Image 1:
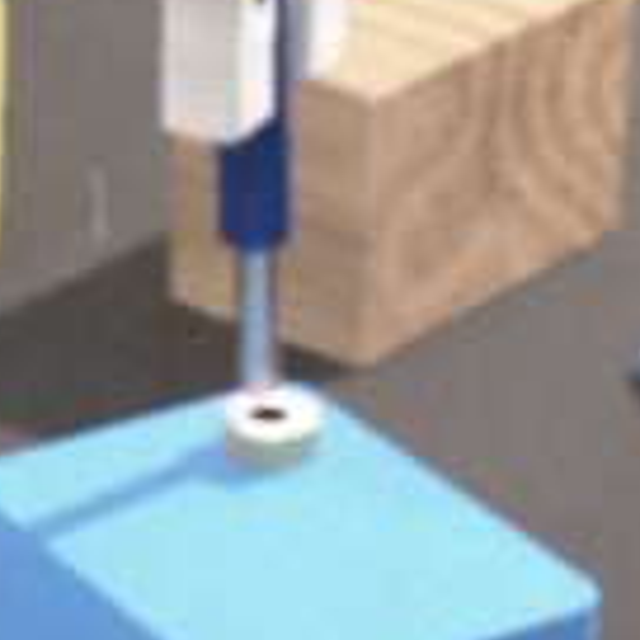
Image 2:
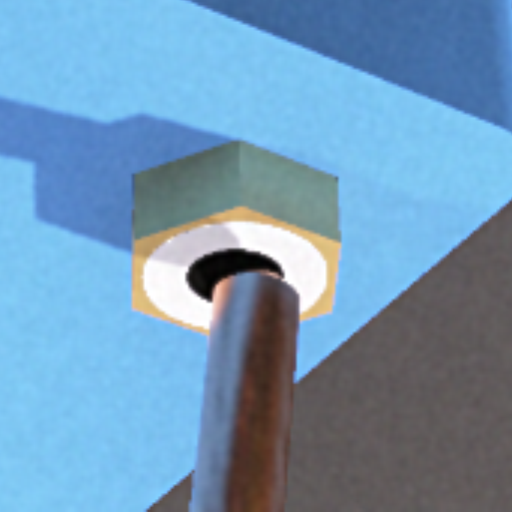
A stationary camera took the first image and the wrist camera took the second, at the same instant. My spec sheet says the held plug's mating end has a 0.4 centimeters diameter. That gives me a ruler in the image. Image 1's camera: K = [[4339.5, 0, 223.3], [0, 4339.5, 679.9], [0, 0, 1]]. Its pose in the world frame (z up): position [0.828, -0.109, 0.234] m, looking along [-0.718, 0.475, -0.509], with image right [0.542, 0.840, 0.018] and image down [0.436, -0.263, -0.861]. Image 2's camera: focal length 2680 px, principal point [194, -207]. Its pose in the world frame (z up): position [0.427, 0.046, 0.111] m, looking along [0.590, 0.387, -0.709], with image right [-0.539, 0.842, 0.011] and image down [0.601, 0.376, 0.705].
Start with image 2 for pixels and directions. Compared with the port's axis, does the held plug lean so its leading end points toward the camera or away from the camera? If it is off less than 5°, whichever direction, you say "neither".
neither
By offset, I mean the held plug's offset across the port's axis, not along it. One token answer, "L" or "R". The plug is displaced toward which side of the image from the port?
R
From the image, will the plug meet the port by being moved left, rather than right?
Yes
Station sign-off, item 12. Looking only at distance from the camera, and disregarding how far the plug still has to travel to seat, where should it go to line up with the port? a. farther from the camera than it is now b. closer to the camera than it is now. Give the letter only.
a
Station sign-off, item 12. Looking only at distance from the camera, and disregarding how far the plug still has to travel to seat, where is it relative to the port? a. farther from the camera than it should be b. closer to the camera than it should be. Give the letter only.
b
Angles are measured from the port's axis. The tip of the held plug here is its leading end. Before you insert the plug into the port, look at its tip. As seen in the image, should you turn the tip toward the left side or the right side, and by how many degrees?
The left side, 6 degrees
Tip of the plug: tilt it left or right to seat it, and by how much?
Left by 6°
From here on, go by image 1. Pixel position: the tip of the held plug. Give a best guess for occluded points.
[259, 392]
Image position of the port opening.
[269, 415]
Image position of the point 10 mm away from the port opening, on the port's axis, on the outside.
[271, 323]
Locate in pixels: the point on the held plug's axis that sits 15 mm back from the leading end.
[256, 260]
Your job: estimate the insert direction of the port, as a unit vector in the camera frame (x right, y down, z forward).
[-0.02, 0.86, 0.51]
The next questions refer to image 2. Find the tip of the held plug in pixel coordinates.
[258, 287]
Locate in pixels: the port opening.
[235, 276]
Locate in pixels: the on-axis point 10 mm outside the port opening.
[239, 467]
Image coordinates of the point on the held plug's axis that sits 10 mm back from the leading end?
[239, 481]
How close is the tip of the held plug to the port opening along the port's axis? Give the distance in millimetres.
2 mm
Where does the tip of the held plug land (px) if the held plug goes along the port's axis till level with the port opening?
[257, 257]
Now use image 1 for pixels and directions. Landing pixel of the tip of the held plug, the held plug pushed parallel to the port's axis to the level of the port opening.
[259, 407]
